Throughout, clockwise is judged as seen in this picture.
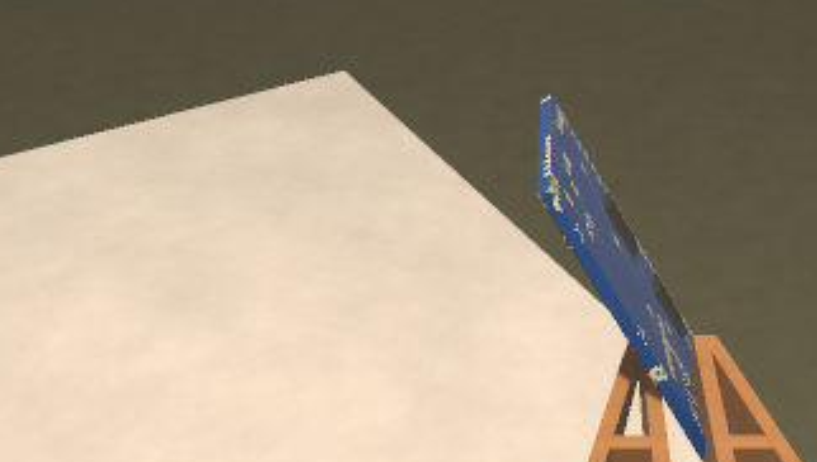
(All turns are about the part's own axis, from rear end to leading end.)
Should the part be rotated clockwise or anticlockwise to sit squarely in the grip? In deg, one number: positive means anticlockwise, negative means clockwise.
-30
